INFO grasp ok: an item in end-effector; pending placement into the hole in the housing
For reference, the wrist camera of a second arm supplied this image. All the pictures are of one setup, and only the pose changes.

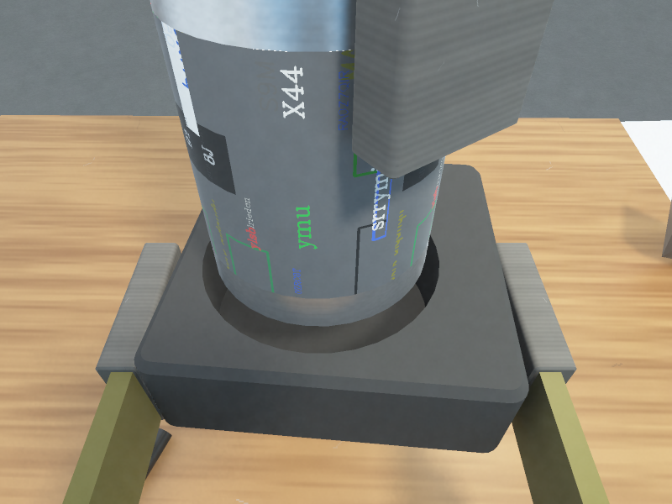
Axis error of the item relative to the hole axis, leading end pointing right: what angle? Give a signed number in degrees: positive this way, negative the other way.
0

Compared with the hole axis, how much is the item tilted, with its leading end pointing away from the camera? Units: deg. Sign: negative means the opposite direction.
0
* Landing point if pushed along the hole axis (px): (321, 253)
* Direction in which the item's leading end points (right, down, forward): [0.00, 0.71, 0.70]

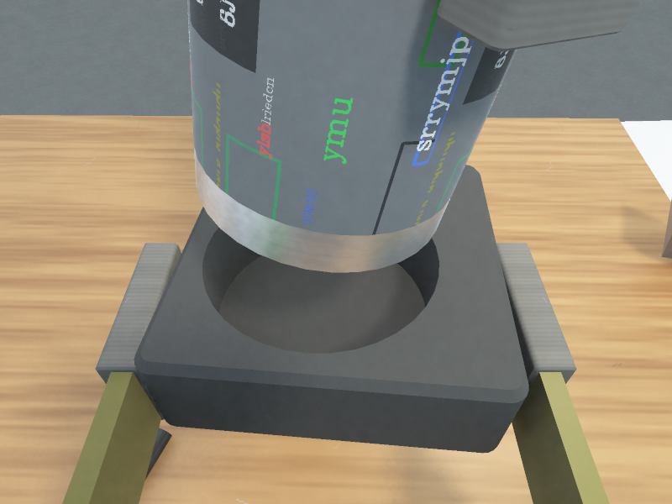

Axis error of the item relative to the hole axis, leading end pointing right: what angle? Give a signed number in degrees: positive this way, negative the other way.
-10

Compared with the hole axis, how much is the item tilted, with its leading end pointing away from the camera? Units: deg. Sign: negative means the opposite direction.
+1
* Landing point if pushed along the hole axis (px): (322, 263)
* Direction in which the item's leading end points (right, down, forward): [-0.17, 0.70, 0.70]

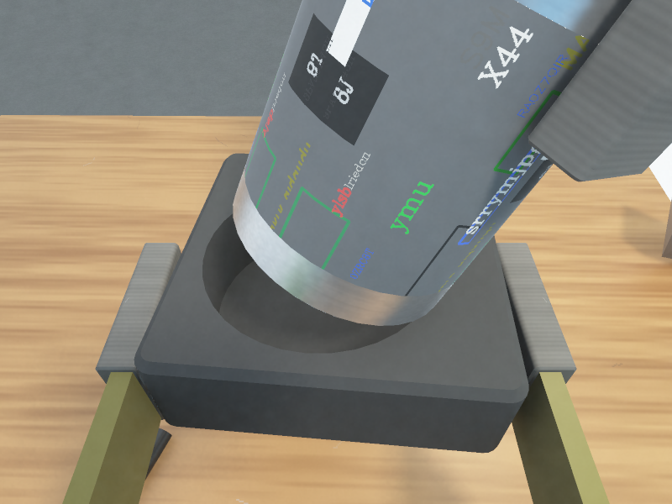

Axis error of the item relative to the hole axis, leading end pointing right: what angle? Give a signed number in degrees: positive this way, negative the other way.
-23

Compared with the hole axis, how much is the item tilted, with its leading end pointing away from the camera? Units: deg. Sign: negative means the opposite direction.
-4
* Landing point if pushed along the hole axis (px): (340, 269)
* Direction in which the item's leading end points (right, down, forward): [-0.40, 0.70, 0.60]

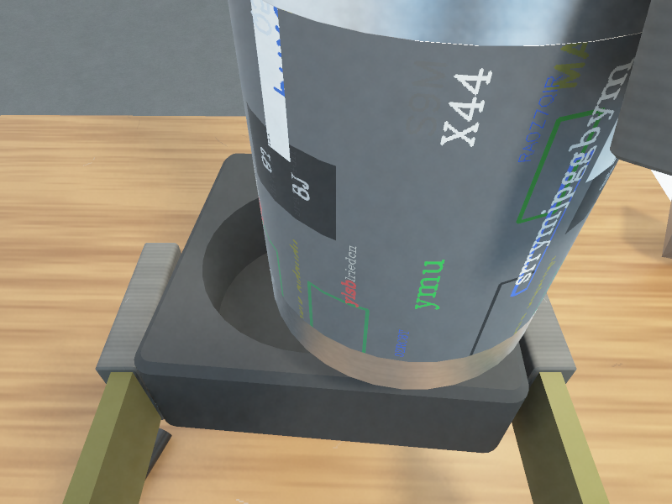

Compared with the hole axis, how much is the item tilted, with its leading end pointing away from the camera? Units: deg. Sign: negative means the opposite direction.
+3
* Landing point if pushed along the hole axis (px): (393, 315)
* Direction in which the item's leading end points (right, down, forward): [0.00, 0.68, 0.74]

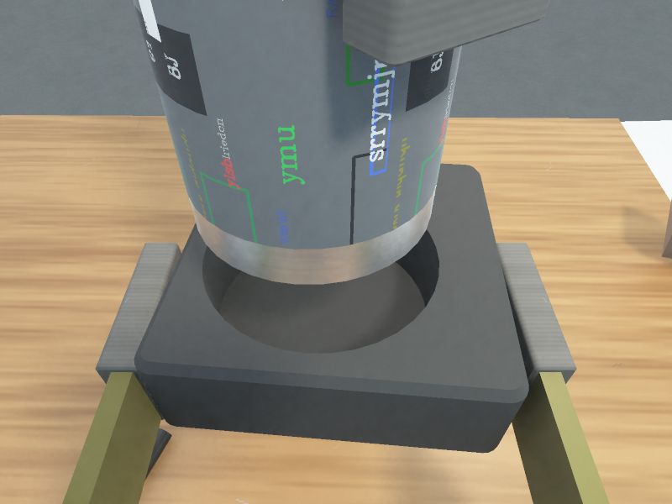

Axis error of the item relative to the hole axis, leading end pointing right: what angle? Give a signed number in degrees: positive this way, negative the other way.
0

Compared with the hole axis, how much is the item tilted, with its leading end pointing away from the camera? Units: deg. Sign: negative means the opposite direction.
0
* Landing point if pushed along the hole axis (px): (316, 260)
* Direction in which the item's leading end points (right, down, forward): [0.00, 0.71, 0.70]

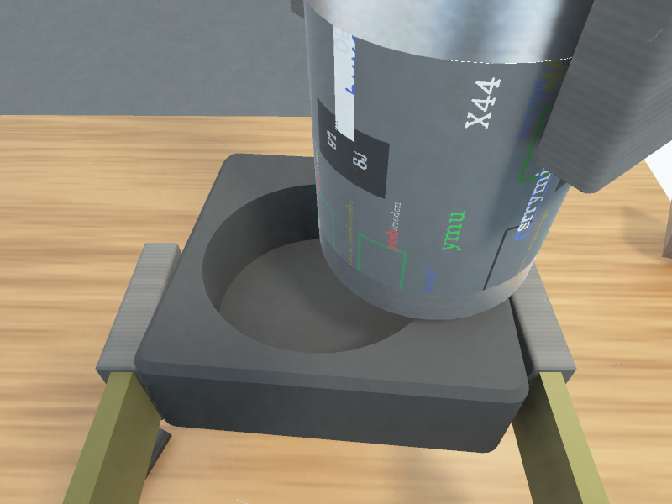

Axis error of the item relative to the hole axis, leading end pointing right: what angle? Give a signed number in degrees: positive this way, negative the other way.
+1

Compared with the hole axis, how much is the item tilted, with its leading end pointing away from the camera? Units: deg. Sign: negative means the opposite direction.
+5
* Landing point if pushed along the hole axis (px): (420, 250)
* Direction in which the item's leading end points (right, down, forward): [0.02, 0.65, 0.76]

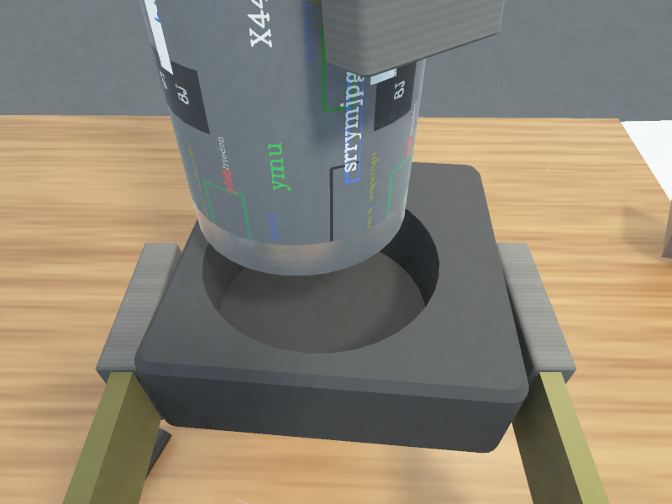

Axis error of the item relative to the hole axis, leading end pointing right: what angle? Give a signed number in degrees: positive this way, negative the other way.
0

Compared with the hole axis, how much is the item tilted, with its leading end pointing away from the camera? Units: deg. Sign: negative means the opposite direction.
0
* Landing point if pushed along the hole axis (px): (304, 231)
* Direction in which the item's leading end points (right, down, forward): [0.00, 0.71, 0.70]

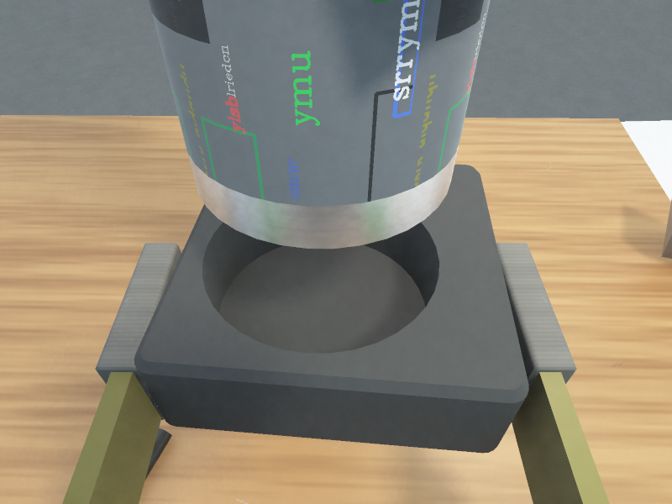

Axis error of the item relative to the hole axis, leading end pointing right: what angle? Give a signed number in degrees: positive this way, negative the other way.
0

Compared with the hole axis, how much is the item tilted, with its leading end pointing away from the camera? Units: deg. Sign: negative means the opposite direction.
0
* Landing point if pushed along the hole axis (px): (325, 263)
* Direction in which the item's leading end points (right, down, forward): [0.00, 0.71, 0.70]
